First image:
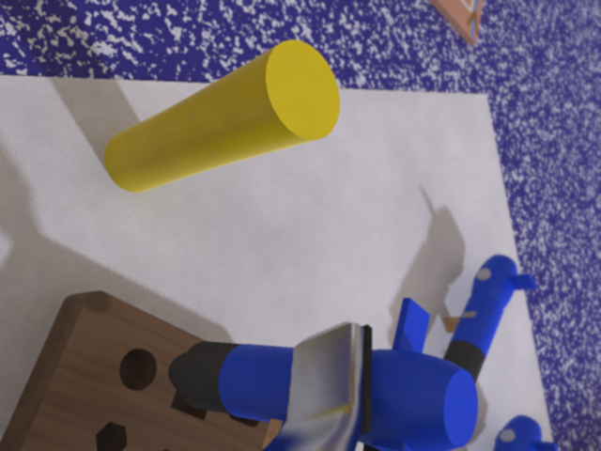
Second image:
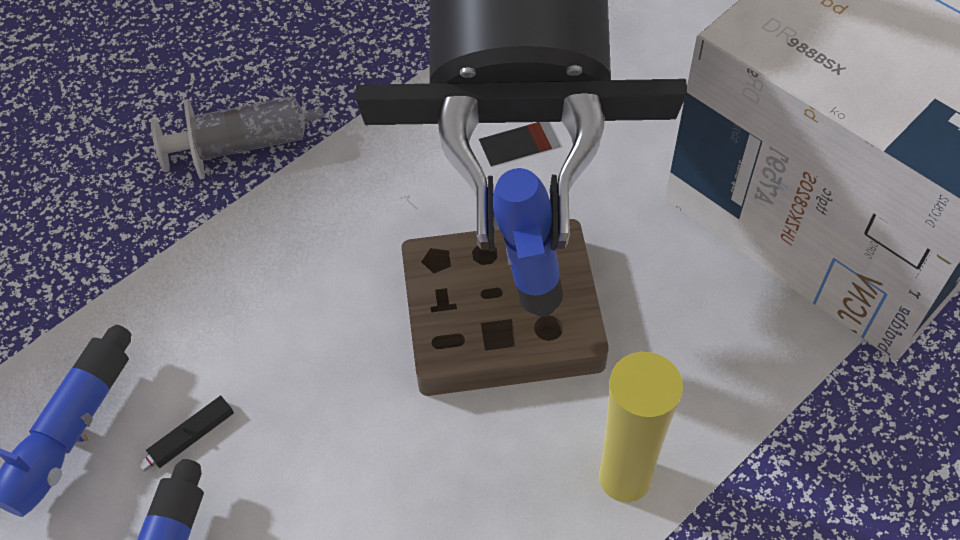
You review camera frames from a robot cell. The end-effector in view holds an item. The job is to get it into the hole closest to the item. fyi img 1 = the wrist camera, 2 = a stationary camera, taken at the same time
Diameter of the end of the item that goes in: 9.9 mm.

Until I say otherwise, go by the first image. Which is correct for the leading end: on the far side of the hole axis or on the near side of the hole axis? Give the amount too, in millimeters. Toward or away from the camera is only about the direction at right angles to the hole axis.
far side, 2 mm
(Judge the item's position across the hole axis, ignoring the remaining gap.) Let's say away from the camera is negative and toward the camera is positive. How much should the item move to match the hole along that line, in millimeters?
+2 mm
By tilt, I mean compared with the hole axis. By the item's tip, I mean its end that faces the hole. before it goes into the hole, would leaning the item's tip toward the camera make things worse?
yes
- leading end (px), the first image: [179, 371]
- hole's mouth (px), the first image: [138, 369]
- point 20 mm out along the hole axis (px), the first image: [179, 371]
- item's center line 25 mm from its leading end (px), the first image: [249, 380]
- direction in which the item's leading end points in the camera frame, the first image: [-0.76, 0.06, 0.64]
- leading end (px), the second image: [543, 308]
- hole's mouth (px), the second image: [548, 328]
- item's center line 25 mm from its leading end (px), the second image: [536, 273]
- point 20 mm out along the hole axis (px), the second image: [550, 301]
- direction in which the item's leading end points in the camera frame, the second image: [0.16, 0.53, 0.83]
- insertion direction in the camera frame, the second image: [0.03, 0.54, 0.84]
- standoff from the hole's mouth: 16 mm
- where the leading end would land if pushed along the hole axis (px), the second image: [542, 330]
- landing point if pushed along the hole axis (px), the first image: [146, 369]
